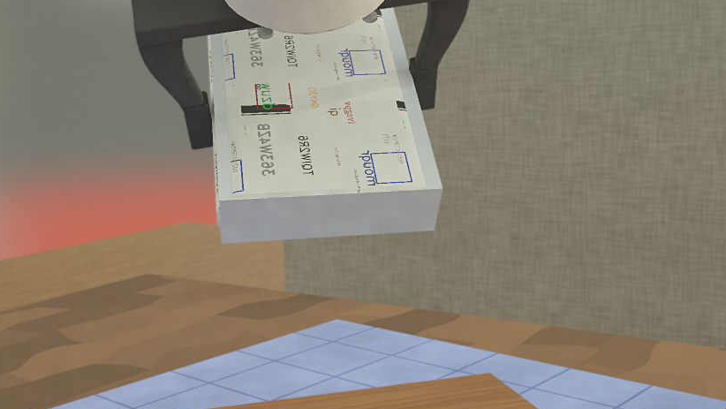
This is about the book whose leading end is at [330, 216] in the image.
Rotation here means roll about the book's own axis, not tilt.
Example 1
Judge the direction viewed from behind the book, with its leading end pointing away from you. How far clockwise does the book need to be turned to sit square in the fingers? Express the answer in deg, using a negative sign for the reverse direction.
+5
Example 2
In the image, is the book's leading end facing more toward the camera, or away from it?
toward
